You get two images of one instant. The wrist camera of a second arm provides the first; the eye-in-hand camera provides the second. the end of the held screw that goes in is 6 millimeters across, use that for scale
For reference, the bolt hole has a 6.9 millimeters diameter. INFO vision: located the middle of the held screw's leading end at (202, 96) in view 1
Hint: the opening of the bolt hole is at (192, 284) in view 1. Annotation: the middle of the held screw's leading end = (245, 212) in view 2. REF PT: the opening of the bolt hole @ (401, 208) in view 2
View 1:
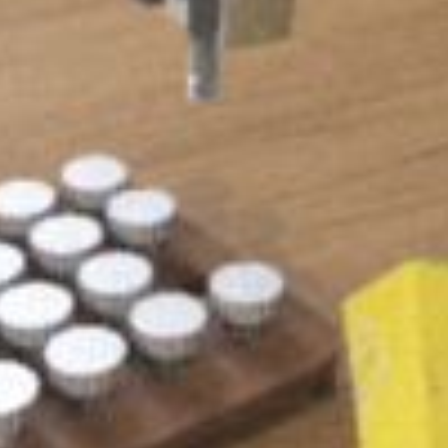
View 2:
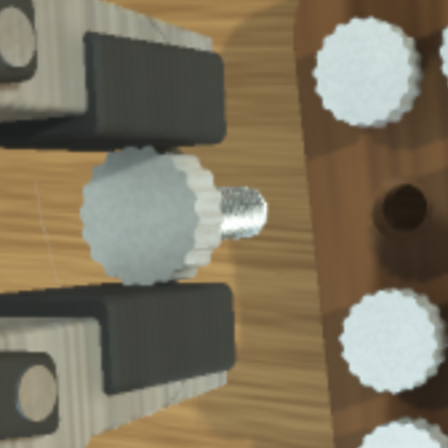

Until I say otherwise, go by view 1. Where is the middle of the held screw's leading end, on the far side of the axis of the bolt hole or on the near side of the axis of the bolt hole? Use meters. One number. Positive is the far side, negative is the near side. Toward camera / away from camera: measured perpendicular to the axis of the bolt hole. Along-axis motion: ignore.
0.002
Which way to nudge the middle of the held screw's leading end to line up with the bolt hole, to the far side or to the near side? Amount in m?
Near side, 0.002 m
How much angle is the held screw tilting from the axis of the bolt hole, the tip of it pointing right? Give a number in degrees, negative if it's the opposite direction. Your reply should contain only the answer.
-1.1
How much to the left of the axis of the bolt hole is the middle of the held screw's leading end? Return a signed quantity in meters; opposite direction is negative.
-0.003
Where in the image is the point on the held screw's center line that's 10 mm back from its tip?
(202, 49)
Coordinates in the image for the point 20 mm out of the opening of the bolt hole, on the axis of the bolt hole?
(190, 202)
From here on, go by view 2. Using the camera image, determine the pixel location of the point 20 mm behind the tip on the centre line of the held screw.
(151, 216)
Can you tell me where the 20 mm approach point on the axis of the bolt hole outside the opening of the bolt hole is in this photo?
(347, 208)
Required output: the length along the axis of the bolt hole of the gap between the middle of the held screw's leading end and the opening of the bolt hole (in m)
0.043 m
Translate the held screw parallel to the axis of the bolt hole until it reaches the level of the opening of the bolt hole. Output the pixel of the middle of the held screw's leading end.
(380, 209)
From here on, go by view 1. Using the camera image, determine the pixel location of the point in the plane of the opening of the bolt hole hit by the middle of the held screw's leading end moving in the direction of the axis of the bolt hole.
(205, 279)
